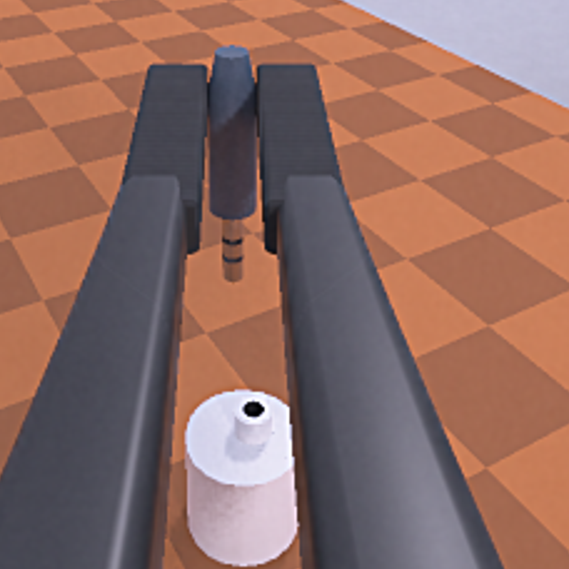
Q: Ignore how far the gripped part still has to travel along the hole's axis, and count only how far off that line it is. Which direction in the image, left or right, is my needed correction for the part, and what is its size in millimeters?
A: Right, 3.8 mm
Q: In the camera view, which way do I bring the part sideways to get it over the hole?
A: To the right
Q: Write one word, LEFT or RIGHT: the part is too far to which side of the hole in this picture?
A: LEFT
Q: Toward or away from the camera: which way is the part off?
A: Toward the camera
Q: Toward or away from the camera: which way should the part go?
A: Away from the camera
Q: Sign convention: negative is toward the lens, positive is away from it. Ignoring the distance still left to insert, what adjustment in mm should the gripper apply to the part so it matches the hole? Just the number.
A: 5.3
